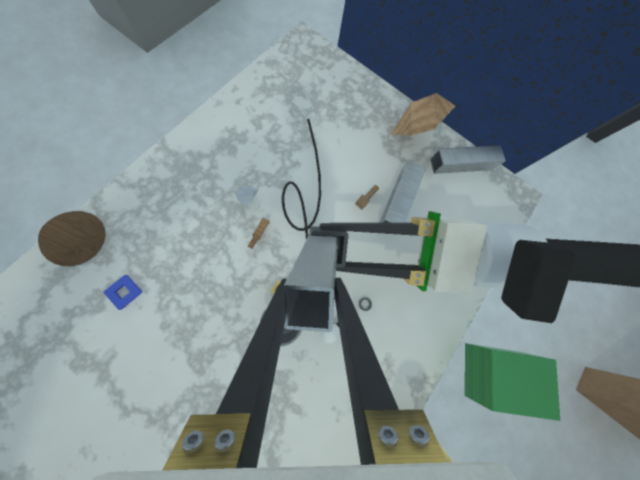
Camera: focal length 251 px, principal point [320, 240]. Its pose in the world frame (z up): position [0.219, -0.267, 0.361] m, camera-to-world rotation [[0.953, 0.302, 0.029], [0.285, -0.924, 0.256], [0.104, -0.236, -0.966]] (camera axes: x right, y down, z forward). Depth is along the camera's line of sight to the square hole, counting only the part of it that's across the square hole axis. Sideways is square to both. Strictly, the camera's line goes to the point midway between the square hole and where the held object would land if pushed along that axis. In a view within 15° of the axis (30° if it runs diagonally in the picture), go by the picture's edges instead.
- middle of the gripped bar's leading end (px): [322, 250]
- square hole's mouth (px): [328, 249]
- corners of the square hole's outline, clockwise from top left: [315, 234], [344, 236], [341, 264], [313, 263]
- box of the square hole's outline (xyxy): [313, 234, 344, 264]
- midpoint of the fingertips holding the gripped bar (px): [311, 288]
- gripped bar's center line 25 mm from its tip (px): [320, 259]
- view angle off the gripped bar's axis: 19°
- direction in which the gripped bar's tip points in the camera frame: [0.09, -0.28, 0.95]
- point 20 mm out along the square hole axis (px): [331, 255]
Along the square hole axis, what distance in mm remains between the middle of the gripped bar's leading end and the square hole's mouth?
Hard to tell from this far: probably 0 to 25 mm. A closer look would settle it.
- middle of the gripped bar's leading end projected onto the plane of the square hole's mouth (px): [321, 248]
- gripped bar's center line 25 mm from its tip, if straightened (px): [325, 258]
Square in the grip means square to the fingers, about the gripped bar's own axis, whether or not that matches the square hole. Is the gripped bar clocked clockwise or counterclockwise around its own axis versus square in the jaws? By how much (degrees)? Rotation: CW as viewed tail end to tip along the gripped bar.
2° clockwise
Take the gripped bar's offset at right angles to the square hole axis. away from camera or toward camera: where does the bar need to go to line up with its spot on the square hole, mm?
away from camera, 4.5 mm
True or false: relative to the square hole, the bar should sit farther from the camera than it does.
True
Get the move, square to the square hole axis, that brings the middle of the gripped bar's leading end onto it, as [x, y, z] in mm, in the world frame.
[7.7, 1.4, -0.6]
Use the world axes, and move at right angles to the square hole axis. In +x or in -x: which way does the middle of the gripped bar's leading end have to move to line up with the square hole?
+x
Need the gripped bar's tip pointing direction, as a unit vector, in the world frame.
[0.02, 0.53, -0.85]
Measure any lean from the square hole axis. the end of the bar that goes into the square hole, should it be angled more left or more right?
left
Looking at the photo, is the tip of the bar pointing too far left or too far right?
It's pointing too far right.
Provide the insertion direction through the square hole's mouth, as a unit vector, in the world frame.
[-0.15, 0.44, -0.89]
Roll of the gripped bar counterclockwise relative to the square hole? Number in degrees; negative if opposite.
+3
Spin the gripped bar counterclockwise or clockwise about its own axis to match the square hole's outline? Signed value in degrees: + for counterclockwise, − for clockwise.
-3
